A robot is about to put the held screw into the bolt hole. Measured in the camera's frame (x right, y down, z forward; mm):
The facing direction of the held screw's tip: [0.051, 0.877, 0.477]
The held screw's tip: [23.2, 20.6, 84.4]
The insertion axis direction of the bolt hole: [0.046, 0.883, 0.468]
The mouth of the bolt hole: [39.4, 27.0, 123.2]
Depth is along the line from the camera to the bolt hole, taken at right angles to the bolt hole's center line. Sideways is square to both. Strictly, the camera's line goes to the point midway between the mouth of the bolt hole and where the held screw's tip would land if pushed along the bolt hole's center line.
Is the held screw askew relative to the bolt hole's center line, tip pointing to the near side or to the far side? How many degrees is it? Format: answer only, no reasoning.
far side, 0.7°

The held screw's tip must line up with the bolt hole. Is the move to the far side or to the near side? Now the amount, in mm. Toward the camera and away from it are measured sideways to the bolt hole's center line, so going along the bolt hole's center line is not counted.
far side, 35 mm

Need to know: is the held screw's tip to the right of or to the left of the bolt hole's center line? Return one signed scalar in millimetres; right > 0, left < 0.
-4
